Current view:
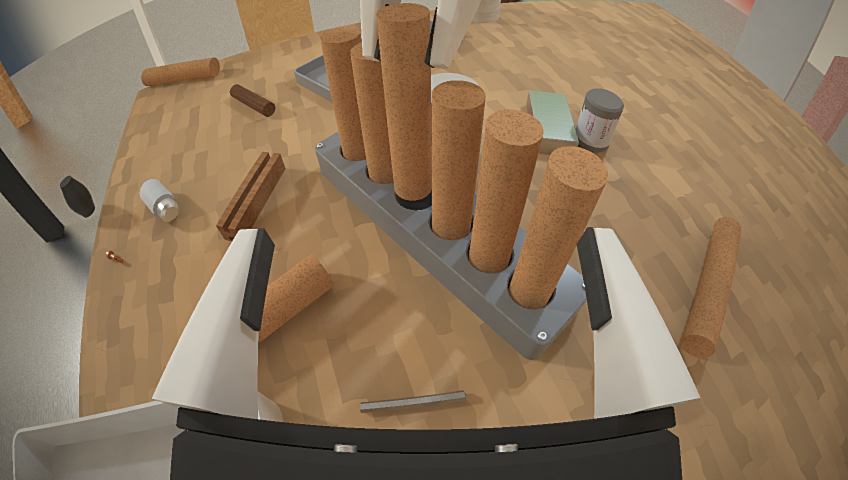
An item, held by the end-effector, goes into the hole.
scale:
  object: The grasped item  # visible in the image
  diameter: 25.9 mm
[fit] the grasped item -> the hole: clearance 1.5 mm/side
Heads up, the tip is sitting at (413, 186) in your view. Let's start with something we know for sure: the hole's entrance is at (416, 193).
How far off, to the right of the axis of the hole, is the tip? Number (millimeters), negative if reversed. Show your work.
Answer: Tip at (413, 186), hole at (416, 193)
Gap along the axis ≈ 7.3 mm
Pushed straight in, it lands at (413, 193)
Its miss has a component of 3.1 px left
Scale that way ≈ 1.44 px/mm
Offset = 3.1 / 1.44 = 2.2 mm
Final answer: -2.2
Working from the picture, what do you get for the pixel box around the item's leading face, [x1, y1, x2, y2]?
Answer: [394, 173, 432, 200]
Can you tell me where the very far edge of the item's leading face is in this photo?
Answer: (412, 173)
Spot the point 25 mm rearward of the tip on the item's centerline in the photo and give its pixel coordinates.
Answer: (411, 159)
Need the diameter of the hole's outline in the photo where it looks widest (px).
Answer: 41 px
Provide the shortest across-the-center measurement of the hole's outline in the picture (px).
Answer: 30 px
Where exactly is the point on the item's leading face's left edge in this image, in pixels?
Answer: (394, 187)
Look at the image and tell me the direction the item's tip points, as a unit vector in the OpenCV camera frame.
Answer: [0.02, 0.59, 0.81]
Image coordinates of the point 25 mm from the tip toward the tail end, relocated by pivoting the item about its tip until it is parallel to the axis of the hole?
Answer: (411, 159)
